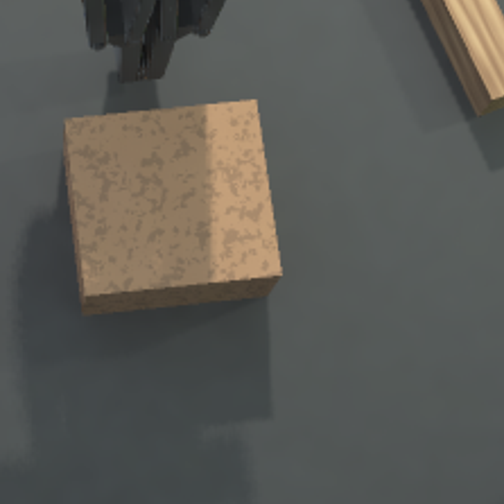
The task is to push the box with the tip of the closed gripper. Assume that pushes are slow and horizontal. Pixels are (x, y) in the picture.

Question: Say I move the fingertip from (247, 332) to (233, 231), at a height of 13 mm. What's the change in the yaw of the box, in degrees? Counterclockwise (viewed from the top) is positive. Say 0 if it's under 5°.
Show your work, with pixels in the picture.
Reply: In the picture, it goes mostly up.
The center of mass is at (167, 209). Projected to the push's height, it's at (166, 213).
The push's line passes right of the center of mass.
Pushing up, right of the center of mass, turns it counterclockwise.
Answer: 21
